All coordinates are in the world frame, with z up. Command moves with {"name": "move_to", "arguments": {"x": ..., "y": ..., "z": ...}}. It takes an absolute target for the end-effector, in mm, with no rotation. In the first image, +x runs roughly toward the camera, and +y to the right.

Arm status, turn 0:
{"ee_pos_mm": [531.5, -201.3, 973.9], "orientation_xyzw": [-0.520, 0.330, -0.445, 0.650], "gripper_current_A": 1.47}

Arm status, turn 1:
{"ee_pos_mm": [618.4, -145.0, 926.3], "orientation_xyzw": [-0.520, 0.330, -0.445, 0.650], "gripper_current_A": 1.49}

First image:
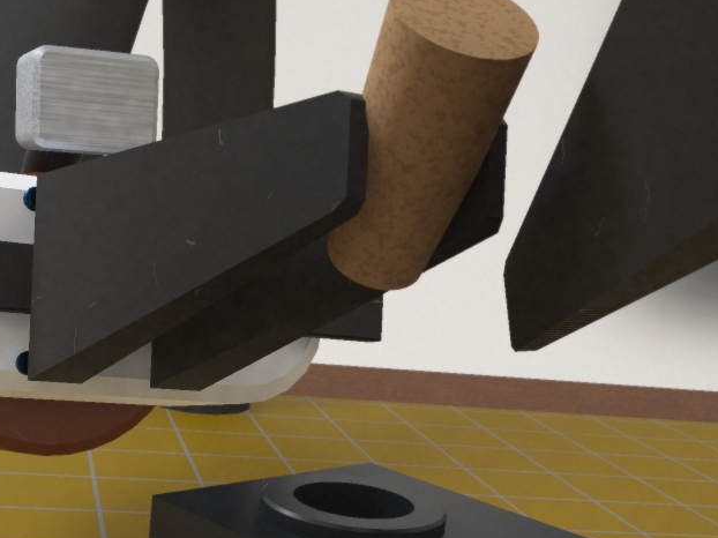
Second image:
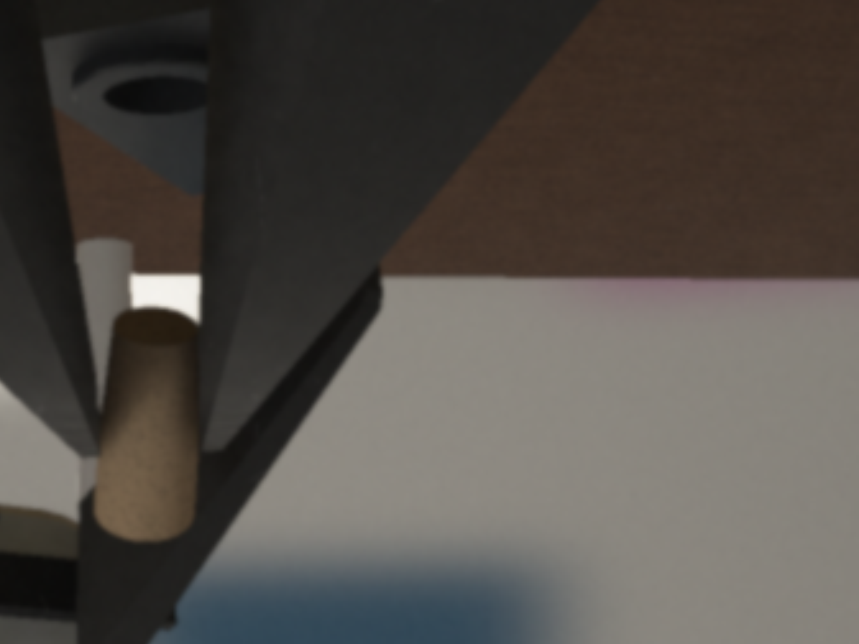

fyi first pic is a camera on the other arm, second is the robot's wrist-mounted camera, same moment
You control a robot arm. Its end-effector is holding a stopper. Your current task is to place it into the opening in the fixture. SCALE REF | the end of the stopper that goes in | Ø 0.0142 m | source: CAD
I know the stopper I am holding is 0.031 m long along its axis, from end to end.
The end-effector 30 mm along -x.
{"name": "move_to", "arguments": {"x": 588.4, "y": -145.0, "z": 926.3}}

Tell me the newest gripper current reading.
1.49 A
